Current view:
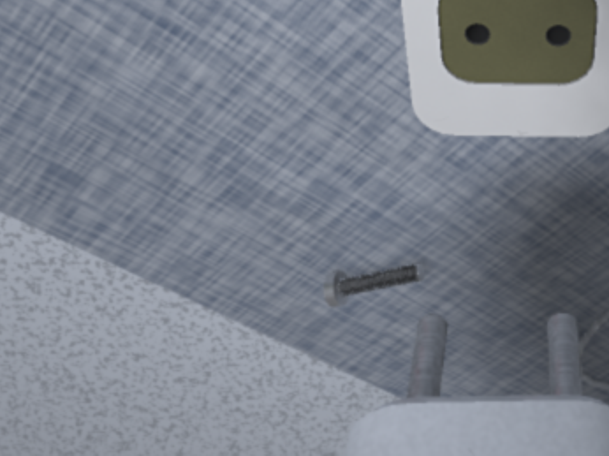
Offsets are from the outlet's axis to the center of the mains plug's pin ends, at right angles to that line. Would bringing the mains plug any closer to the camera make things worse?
No
